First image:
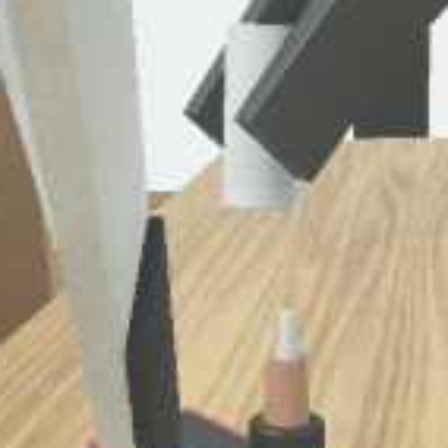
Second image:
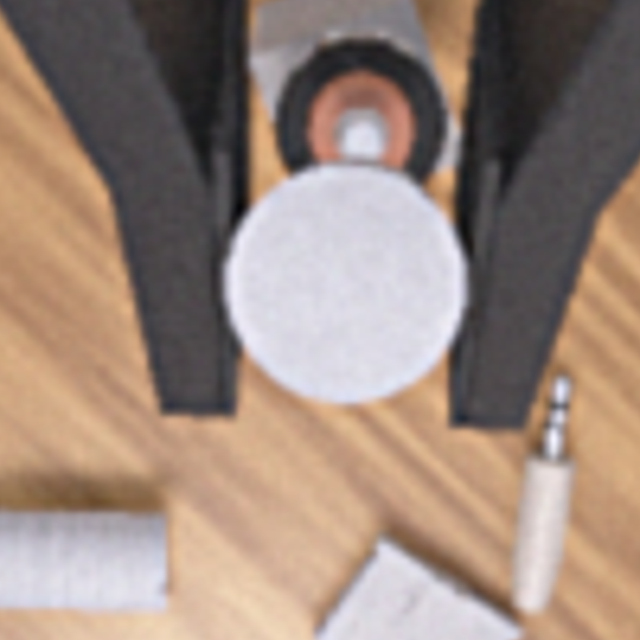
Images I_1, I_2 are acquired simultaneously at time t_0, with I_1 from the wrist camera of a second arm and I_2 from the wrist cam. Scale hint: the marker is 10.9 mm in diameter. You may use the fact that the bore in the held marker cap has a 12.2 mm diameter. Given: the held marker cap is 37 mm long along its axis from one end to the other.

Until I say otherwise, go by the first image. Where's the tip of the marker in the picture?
(287,311)
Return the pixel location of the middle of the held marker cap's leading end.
(258,206)
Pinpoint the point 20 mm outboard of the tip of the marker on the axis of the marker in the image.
(288,224)
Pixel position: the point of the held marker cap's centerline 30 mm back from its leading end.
(263,61)
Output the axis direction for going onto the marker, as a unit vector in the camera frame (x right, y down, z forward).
[-0.01, 0.93, 0.36]
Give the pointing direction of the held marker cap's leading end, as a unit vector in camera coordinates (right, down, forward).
[-0.04, 0.95, 0.31]
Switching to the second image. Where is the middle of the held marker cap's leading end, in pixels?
(354,253)
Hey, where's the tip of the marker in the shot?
(361,142)
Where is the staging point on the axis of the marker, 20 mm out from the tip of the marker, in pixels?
(363,156)
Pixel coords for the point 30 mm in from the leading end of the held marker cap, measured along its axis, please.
(347,277)
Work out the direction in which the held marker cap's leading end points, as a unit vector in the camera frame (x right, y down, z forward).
[0.03, -0.14, 0.99]
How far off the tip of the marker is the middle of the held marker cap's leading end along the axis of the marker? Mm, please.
24.6 mm
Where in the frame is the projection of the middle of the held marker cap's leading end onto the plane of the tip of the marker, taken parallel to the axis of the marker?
(353,224)
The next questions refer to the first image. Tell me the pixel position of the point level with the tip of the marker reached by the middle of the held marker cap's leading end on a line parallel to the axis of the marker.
(258,315)
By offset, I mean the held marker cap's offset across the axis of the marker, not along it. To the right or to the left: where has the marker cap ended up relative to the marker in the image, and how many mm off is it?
To the left, 6.7 mm
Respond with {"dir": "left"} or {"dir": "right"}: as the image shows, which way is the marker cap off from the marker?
{"dir": "left"}
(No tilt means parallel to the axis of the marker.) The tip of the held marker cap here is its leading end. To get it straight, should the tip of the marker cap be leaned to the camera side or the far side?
Lean it 3° to the far side.
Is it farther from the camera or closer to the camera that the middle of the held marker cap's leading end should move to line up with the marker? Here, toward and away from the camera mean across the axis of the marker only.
farther
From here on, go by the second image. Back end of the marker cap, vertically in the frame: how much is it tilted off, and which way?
3°, up
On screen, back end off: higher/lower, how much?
Higher, 3°
